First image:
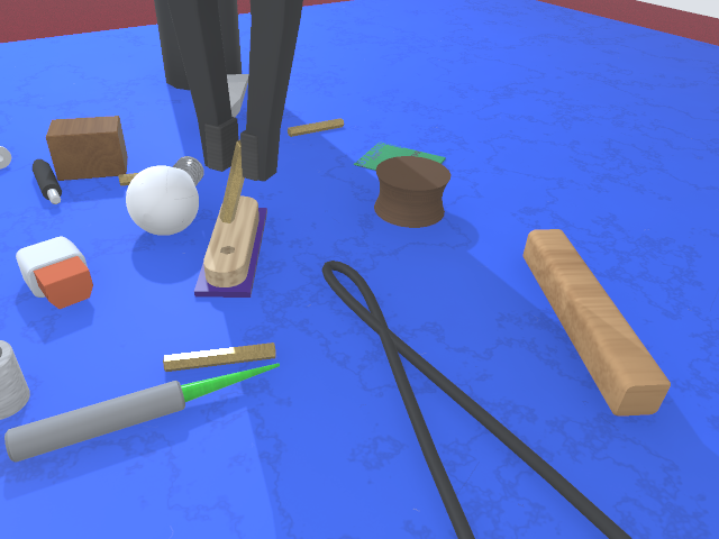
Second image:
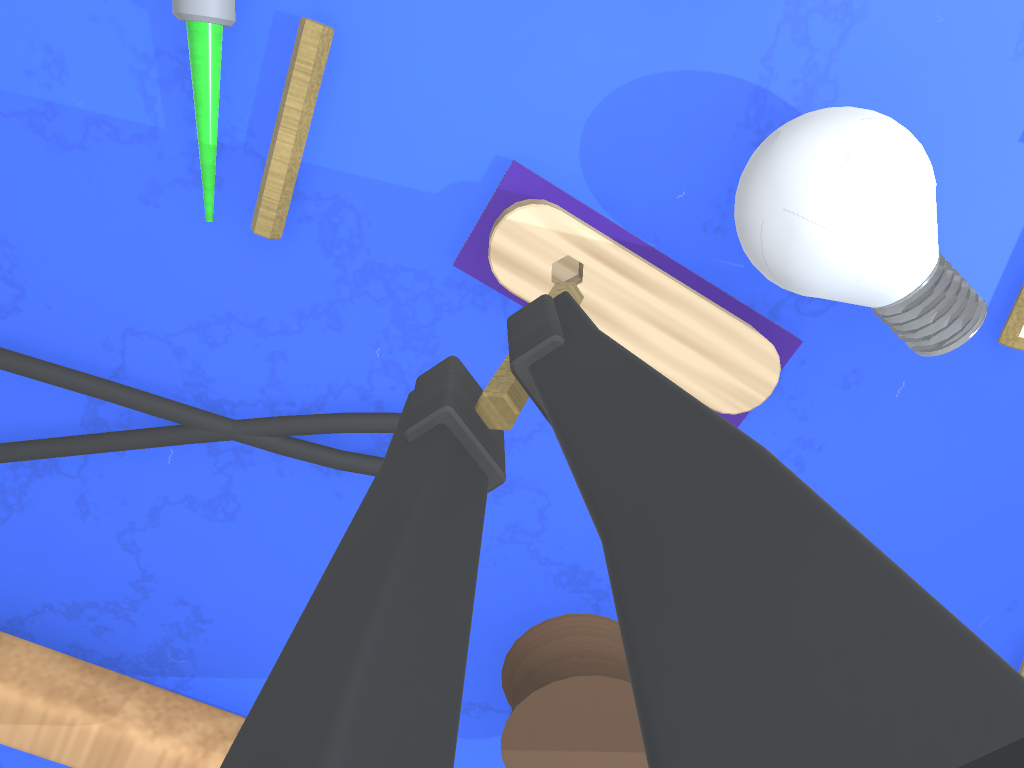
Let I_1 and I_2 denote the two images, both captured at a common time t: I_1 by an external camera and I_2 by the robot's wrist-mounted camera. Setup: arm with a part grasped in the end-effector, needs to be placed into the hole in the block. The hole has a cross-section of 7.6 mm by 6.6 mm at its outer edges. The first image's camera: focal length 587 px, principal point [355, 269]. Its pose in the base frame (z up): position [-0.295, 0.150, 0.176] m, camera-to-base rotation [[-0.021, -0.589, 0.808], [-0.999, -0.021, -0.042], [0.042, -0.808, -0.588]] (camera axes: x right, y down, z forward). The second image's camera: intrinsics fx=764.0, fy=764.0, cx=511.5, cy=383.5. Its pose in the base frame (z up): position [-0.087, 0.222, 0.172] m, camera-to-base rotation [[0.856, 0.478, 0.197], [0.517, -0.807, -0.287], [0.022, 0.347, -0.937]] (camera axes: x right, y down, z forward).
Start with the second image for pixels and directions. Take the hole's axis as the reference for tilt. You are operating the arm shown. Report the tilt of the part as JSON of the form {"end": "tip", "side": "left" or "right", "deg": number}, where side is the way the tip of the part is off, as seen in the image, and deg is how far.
{"end": "tip", "side": "right", "deg": 18}

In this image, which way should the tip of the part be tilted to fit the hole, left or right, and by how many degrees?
Left, 18 degrees

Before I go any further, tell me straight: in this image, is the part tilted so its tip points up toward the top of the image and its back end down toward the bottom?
Yes

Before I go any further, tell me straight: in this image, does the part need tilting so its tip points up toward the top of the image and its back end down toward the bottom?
No

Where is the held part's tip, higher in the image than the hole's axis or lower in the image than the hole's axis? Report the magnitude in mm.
0 mm
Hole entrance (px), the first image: [227, 250]
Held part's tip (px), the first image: [226, 219]
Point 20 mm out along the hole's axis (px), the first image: [224, 214]
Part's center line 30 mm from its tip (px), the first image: [238, 170]
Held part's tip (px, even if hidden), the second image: [566, 296]
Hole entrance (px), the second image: [567, 273]
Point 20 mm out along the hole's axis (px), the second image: [576, 295]
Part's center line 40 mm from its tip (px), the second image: [505, 397]
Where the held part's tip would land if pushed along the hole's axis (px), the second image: [558, 275]
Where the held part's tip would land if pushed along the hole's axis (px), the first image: [230, 251]

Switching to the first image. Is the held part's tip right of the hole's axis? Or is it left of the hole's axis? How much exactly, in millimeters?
Right, 1 mm

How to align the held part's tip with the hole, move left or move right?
Left
